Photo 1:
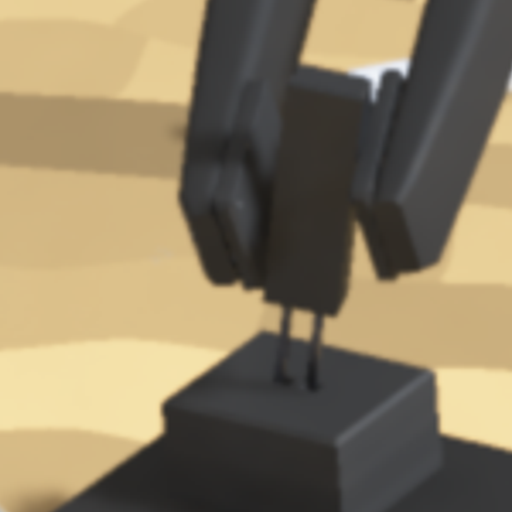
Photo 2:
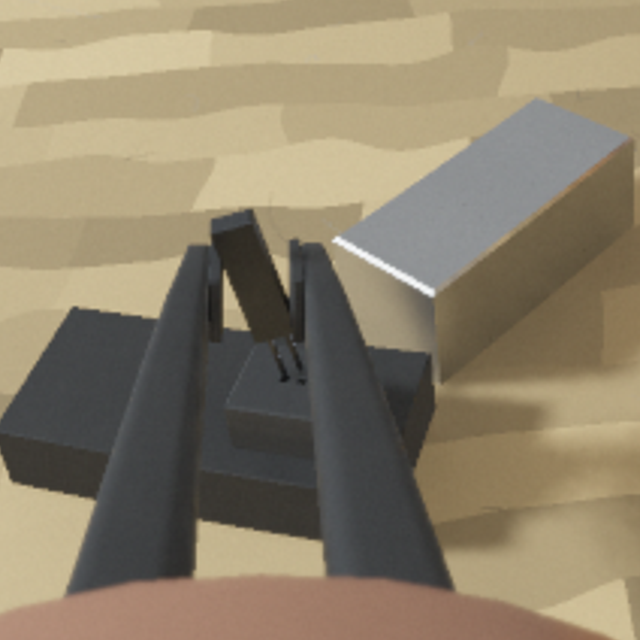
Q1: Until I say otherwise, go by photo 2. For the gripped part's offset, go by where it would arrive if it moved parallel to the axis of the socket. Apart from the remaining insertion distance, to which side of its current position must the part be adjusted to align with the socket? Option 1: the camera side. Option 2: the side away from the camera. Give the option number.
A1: 1
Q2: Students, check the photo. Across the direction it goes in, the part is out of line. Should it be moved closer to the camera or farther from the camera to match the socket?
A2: Closer
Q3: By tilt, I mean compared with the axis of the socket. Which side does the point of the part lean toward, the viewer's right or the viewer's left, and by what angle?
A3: The viewer's right, 10°
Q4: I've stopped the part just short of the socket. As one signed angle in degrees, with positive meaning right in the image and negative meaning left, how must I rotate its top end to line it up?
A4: 10°
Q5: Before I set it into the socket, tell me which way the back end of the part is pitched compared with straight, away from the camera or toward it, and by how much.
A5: Away from the camera by 5°
